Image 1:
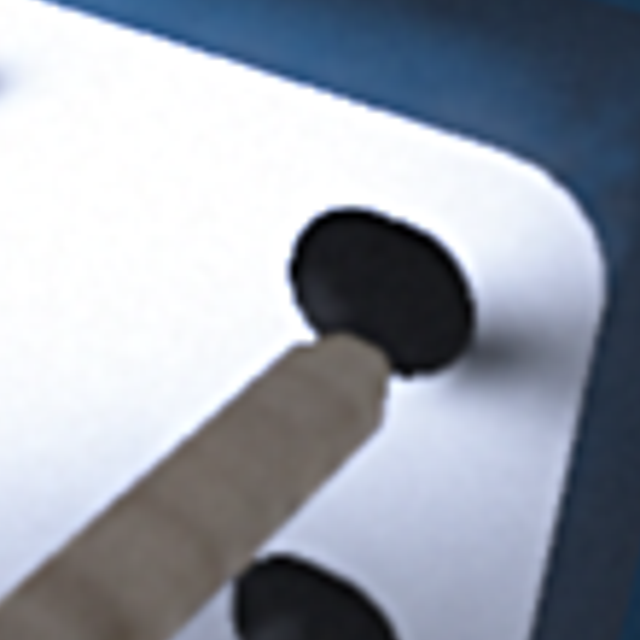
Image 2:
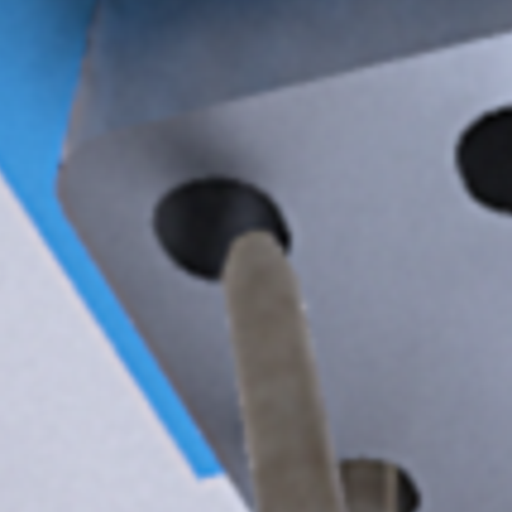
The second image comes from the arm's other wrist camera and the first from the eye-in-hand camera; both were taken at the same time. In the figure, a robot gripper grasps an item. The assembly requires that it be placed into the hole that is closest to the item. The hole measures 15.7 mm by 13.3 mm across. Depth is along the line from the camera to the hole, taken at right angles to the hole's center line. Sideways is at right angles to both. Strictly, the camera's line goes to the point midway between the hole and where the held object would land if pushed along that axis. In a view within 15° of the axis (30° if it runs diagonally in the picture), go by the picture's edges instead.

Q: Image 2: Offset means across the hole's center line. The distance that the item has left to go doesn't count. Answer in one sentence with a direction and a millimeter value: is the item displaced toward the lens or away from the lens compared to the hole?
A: It is displaced 2.5 mm toward the lens.
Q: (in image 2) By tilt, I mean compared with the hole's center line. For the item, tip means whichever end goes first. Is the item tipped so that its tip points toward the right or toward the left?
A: Its tip points toward the left.
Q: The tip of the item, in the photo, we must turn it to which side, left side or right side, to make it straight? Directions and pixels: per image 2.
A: right
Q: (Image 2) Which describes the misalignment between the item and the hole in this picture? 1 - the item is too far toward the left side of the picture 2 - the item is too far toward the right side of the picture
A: 2
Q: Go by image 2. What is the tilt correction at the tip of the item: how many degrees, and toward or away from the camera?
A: 2° away from the camera
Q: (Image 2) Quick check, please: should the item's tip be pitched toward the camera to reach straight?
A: No
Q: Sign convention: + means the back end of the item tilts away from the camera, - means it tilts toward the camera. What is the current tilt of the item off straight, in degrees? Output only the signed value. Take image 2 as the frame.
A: +2
